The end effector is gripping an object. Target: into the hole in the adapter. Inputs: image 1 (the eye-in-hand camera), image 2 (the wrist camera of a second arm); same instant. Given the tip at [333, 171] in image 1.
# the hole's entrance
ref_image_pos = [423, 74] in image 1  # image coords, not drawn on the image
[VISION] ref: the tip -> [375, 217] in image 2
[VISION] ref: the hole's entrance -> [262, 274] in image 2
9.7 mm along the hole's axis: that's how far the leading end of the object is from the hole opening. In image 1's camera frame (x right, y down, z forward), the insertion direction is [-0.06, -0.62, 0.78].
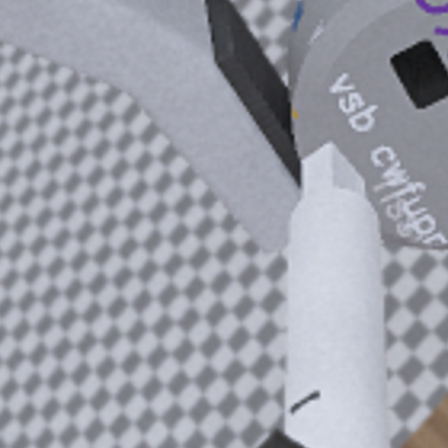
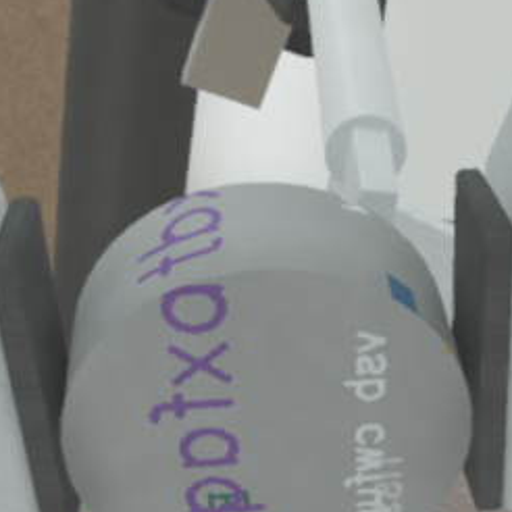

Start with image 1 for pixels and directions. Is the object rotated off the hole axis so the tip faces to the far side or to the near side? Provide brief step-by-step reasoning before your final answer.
If it were straight, the object would be seen about 29° from end-on
It's seen about 27° from end-on
Its tail end leans 29 - 27 = 2° to the near side, so its tip points to the far side
Answer: Far side
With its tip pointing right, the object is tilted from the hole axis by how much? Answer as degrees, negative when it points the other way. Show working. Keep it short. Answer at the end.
Tip at [333, 171]
30 mm back along its center line: [335, 322]
If it were straight, that would be at [354, 332]
The difference has a component of 16.7 px left
At about 10.95 px/mm, that's 16.7 / 10.95 = 1.5 mm
Its tail end leans asin(1.5 / 30) = 3° that way, so its tip points right
Answer: 3
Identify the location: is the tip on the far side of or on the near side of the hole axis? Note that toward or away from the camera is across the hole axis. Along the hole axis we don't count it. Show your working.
Image 1: tip at [333, 171], hole at [423, 74]
Image 2: tip at [375, 217], hole at [262, 274]
Let g be the gap along the axis, d the offset away from image 1's camera, and s the offset to the right in image 1
s ≈ -11.0 mm
In image 1 it looks 7.4 mm out along the axis: 0.46 g + 0.89 d + 0.05 s = 7.4
In image 2 it looks 4.8 mm out along the axis: 0.53 g - 0.81 d - 0.26 s = 4.8
Solving: g = 9.7 mm, d = 3.9 mm
Answer: Far side
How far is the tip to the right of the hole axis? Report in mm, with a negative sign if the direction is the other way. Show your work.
Tip at [333, 171], hole at [423, 74]
Gap along the axis ≈ 9.7 mm
Pushed straight in, it lands at [328, 126]
Its miss has a component of 102.8 px left
Scale that way ≈ 9.37 px/mm
Offset = 102.8 / 9.37 = 11.0 mm
Answer: -11.0
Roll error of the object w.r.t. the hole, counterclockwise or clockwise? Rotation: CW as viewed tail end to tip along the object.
Counterclockwise
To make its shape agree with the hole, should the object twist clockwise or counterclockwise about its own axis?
Clockwise
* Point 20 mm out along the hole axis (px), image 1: [443, 167]
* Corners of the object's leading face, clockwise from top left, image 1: [301, 160], [330, 139], [366, 181], [336, 202]
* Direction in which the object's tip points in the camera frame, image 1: [0.00, -0.59, 0.81]
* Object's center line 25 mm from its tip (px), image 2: [356, 95]
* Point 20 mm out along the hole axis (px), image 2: [253, 171]
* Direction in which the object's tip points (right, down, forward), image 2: [0.07, 0.71, -0.70]
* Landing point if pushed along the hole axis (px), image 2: [387, 269]
